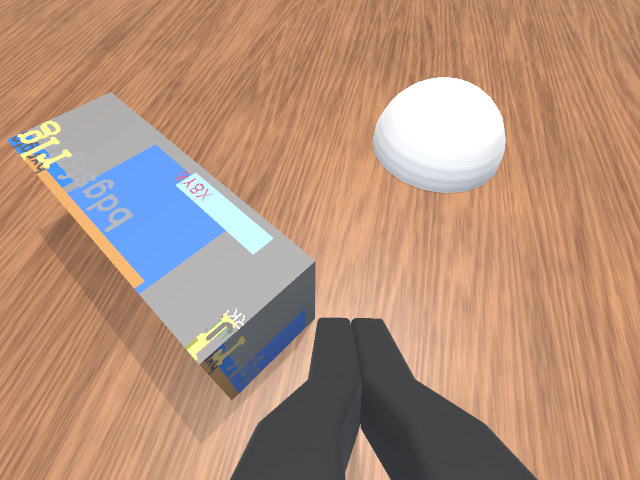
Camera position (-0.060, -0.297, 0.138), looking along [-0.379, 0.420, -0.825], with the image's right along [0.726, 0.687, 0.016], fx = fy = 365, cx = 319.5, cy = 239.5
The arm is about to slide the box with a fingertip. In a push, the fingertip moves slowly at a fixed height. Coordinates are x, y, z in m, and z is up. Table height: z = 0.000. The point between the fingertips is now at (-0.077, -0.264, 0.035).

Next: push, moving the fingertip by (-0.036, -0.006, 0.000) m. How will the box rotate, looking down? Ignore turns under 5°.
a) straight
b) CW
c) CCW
a

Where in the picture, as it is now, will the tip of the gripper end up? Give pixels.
(251, 276)

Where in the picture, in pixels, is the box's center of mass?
(165, 231)

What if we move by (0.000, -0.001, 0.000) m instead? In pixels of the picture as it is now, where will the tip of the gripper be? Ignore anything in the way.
(347, 342)

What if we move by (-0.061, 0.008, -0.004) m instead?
(237, 217)

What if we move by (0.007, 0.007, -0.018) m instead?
(376, 358)

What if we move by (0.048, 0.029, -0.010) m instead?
(535, 391)
